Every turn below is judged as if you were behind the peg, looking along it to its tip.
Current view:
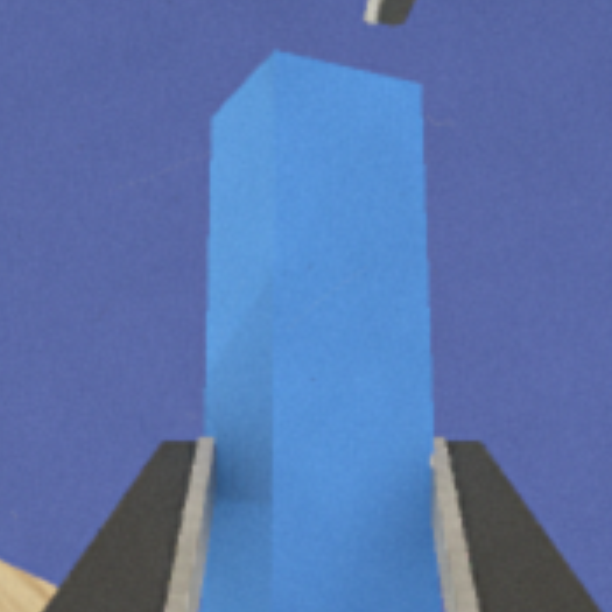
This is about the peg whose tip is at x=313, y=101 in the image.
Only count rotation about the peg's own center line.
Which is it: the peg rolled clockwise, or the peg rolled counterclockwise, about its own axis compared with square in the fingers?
clockwise
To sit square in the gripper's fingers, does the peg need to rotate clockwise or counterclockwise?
counterclockwise
